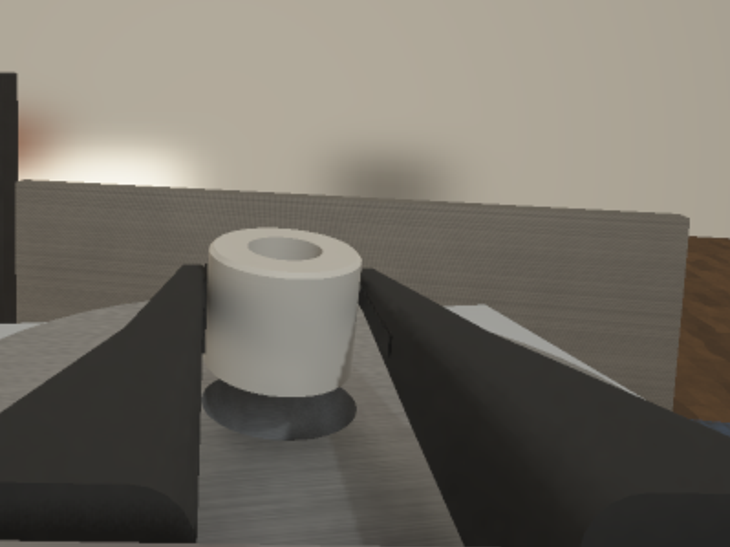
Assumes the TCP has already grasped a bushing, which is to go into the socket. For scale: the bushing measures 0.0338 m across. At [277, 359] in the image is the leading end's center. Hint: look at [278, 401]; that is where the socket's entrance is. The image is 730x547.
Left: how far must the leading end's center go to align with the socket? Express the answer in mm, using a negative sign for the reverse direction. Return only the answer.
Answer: -0.6
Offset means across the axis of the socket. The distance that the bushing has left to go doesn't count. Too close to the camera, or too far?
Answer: Too far.
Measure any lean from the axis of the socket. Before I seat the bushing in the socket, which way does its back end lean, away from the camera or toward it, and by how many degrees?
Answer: Toward the camera, by 3 degrees.
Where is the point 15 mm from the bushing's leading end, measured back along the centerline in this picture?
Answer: [281, 296]
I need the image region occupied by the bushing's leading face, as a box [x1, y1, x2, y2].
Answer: [203, 328, 351, 397]
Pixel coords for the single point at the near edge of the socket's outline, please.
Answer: [277, 440]
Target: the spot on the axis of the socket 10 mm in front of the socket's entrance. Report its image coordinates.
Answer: [279, 358]
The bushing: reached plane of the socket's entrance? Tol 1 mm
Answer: No
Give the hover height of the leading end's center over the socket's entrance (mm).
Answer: 8.2
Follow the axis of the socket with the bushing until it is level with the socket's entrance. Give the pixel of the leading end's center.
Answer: [276, 393]
